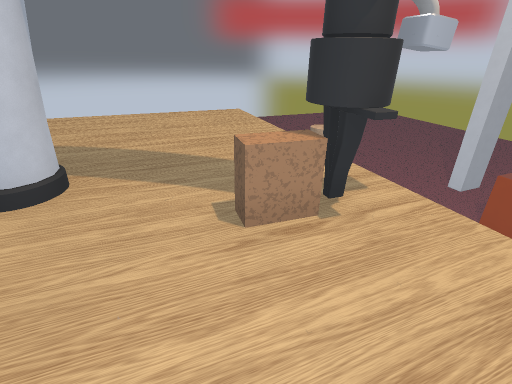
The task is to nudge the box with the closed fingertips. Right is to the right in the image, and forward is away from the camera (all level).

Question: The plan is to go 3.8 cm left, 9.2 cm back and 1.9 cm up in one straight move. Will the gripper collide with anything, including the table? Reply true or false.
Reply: true
